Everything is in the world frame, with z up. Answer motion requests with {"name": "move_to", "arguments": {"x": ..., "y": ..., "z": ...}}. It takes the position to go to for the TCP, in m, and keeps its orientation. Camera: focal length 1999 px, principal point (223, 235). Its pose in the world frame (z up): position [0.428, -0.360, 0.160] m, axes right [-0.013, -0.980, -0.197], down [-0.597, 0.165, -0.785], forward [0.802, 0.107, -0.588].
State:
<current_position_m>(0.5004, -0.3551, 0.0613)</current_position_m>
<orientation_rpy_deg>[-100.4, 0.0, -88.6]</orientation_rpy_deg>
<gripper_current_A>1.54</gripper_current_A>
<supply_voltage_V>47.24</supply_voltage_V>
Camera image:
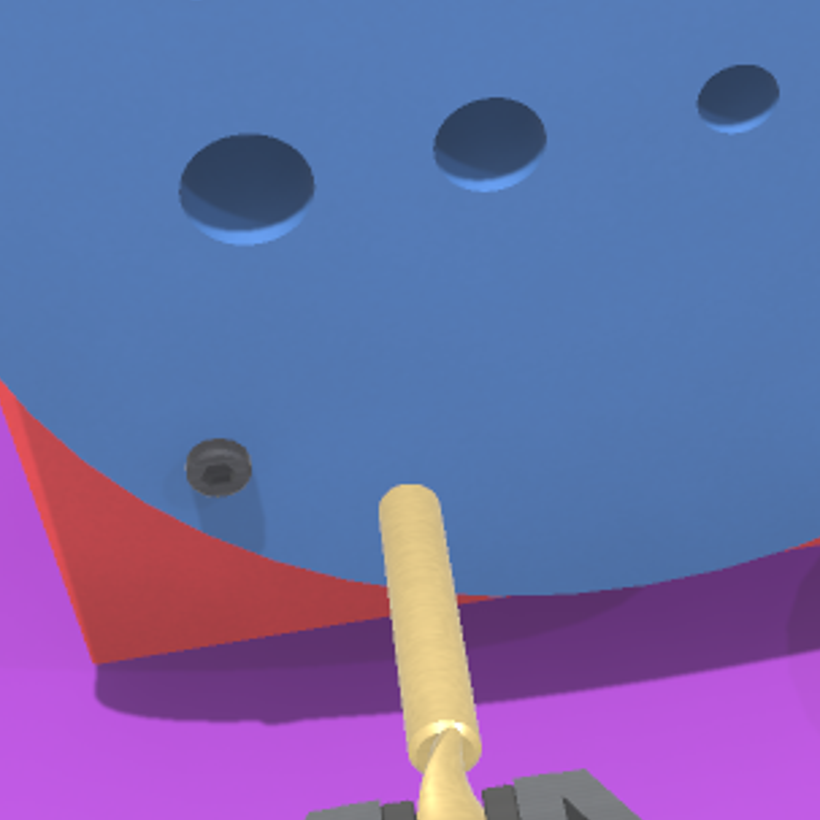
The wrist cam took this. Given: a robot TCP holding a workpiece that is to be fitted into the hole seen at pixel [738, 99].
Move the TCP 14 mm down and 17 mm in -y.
{"name": "move_to", "arguments": {"x": 0.5004, "y": -0.3721, "z": 0.0473}}
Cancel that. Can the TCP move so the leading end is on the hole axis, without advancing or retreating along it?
{"name": "move_to", "arguments": {"x": 0.5012, "y": -0.3858, "z": 0.0787}}
